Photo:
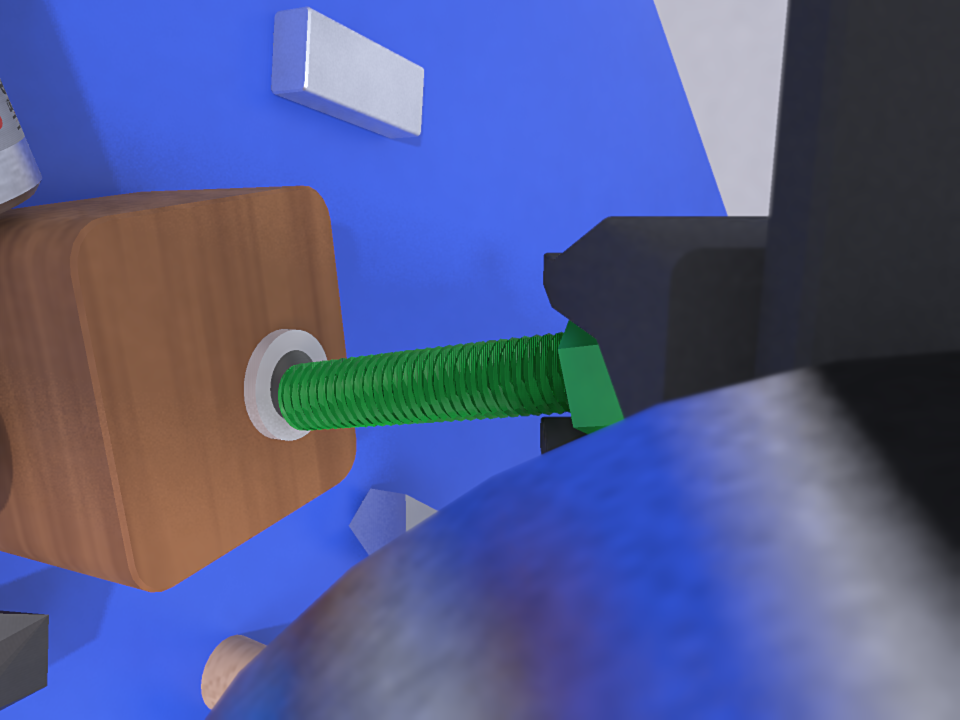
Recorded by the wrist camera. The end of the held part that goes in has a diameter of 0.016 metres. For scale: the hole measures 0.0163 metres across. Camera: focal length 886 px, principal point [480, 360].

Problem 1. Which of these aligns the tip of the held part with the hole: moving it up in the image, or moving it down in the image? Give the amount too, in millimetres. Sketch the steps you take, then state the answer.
Tip at [300, 397], hole at [294, 385]
Gap along the axis ≈ 1.3 mm
Pushed straight in, it lands at [296, 396]
Its miss has a component of 11.5 px down in the image
Scale that way ≈ 4.34 px/mm
Offset = 11.5 / 4.34 = 2.6 mm
Final answer: up, 2.6 mm
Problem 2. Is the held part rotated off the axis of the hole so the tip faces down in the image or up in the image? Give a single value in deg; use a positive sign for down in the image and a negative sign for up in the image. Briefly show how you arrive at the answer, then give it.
Tip at [300, 397]
50 mm back along its center line: [485, 380]
If it were straight, that would be at [491, 418]
The difference has a component of 37.4 px up in the image
At about 4.94 px/mm, that's 37.4 / 4.94 = 7.6 mm
Its back end leans asin(7.6 / 50) = 9° that way, so its tip points down in the image
Final answer: 9
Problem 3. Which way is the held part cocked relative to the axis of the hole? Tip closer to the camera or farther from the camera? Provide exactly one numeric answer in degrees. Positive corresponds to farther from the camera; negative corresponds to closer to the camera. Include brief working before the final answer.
If it were straight, the held part would be seen about 50° from end-on
It's seen about 47° from end-on
Its back end leans 50 - 47 = 3° closer to the camera, so its tip points farther from the camera
Final answer: 3
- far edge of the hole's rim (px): [317, 387]
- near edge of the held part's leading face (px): [277, 395]
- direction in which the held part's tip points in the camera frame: [-0.85, 0.09, 0.52]
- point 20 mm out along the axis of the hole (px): [365, 392]
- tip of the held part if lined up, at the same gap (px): [299, 385]
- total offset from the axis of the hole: 2.8 mm
